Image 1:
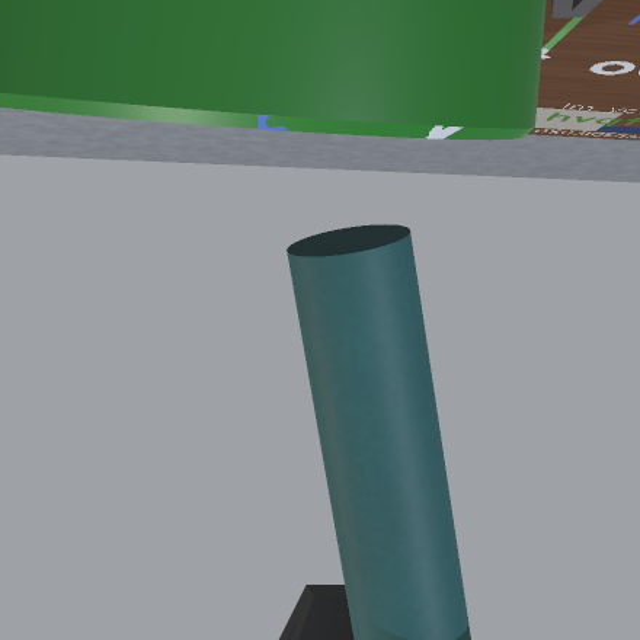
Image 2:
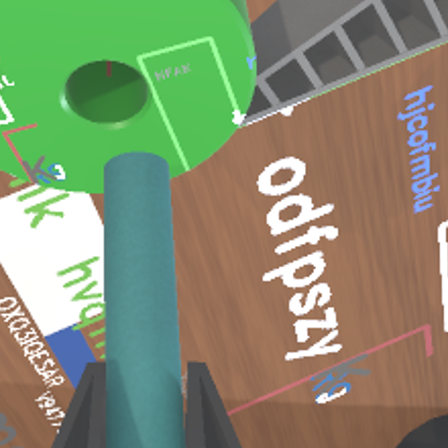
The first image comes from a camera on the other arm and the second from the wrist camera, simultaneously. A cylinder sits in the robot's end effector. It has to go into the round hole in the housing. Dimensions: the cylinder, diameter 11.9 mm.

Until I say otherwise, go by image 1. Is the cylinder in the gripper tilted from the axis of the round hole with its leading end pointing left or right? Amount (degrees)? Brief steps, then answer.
Leading end at (349, 239)
30 mm back along its center line: (394, 523)
If it were straight, that would be at (328, 538)
The difference has a component of 67.0 px right
At about 10.01 px/mm, that's 67.0 / 10.01 = 6.7 mm
Its rear end leans asin(6.7 / 30) = 13° that way, so its leading end points left
Answer: Left, 13°

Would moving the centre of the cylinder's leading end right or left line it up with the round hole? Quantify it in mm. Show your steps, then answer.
Leading end at (349, 239), round hole at (258, 114)
Gap along the axis ≈ 11.3 mm
Pushed straight in, it lands at (357, 123)
Its miss has a component of 98.8 px right
Scale that way ≈ 10.67 px/mm
Offset = 98.8 / 10.67 = 9.3 mm
Answer: Left, 9.3 mm

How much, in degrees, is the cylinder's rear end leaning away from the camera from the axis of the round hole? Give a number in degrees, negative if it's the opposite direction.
3

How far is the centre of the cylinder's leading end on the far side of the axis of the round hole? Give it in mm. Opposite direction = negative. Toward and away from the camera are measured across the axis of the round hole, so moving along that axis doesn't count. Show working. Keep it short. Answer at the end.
Image 1: leading end at (349, 239), round hole at (258, 114)
Image 2: leading end at (136, 169), round hole at (106, 96)
Let g be the gap along the axis, d the offset away from image 1's camera, and s the offset to the right in image 1
s ≈ 9.3 mm
In image 1 it looks 11.4 mm out along the axis: 1.0 g - 0.04 d = 11.4
In image 2 it looks 5.9 mm across the axis (right is positive): -0.92 d + 0.38 s = 5.9
Solving: g = 11.3 mm, d = -2.6 mm
Answer: -2.6
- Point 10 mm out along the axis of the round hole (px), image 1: (252, 217)
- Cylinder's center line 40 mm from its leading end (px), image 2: (143, 394)
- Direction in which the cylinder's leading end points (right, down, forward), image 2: [-0.04, -0.79, 0.61]
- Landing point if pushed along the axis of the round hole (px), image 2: (136, 126)

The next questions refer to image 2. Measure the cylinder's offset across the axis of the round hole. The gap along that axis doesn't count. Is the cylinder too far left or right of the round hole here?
right

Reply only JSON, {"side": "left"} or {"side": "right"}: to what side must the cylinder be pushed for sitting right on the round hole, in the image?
{"side": "left"}
